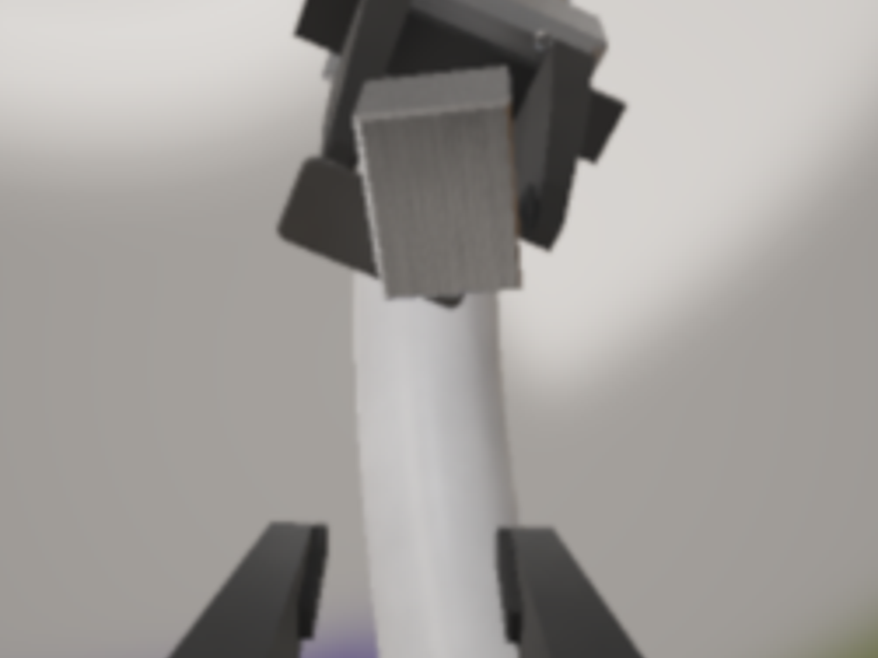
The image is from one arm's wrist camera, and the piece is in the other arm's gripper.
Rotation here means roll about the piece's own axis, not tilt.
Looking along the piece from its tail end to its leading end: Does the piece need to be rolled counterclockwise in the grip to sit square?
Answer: yes
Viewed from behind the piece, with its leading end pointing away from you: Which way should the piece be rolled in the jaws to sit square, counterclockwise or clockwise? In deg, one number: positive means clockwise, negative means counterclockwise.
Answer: -29
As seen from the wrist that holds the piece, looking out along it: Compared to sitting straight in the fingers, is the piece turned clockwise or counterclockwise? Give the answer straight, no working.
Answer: clockwise
